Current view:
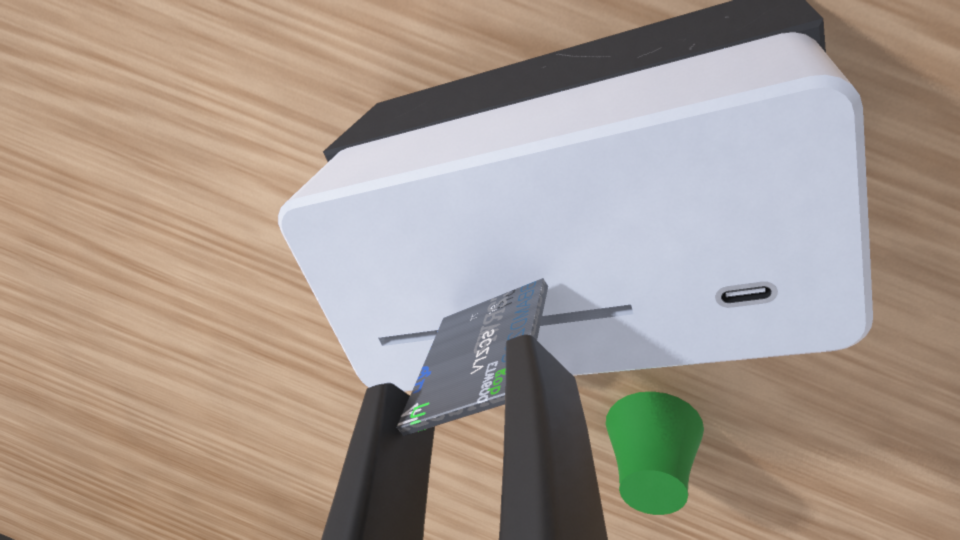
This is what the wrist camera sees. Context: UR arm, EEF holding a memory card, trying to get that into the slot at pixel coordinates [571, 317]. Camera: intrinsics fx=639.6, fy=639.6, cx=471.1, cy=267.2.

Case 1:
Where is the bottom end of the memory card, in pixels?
(493, 302)
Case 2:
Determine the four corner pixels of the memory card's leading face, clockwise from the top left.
(443, 317), (543, 277), (548, 285), (448, 324)
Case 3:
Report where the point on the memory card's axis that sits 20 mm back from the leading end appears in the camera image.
(473, 366)
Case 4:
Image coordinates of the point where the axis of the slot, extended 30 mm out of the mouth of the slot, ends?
(551, 425)
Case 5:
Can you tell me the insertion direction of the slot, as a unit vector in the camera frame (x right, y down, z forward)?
[0.24, -0.53, 0.81]
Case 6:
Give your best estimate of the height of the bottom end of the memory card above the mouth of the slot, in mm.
2.3 mm
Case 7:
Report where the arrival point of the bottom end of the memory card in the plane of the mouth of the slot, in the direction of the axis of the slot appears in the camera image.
(496, 295)
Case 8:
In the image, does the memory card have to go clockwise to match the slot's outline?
Yes.
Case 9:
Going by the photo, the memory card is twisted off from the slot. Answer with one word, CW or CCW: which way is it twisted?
CCW
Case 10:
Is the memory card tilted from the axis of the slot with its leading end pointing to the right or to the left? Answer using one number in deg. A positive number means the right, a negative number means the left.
-1
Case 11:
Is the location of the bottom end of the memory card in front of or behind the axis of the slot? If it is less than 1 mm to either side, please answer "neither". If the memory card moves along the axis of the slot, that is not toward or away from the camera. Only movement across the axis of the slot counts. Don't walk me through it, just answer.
neither
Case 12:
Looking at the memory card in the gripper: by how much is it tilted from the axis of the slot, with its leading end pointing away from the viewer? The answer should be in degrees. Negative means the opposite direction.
1
